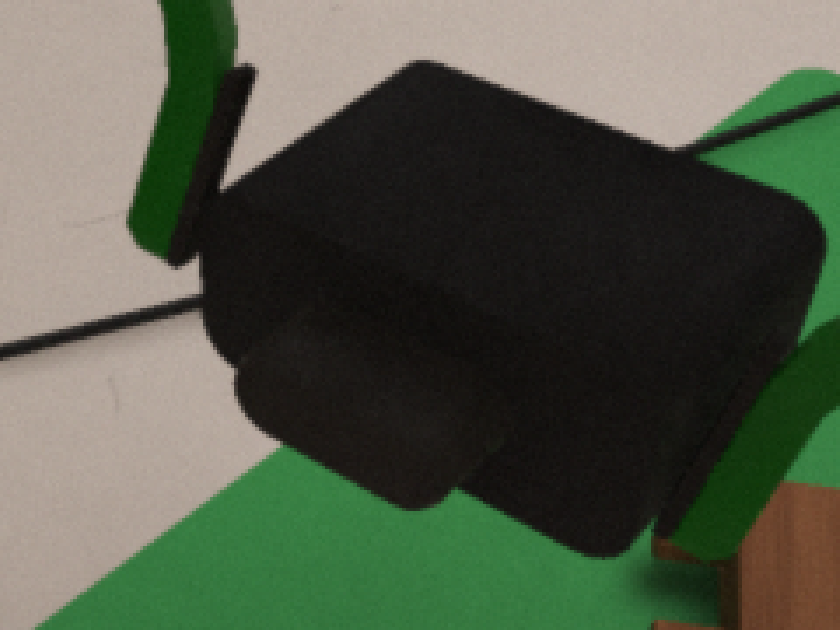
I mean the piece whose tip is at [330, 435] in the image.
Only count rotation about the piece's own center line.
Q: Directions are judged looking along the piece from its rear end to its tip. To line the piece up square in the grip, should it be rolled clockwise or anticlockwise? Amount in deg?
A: anticlockwise, 11.4°
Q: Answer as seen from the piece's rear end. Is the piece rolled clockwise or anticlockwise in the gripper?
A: clockwise
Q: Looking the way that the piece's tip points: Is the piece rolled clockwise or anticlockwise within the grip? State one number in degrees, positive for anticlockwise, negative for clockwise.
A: -11.4
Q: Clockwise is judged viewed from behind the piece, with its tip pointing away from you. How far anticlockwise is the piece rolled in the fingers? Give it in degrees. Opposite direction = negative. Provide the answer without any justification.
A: -11.4
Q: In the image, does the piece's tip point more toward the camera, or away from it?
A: toward
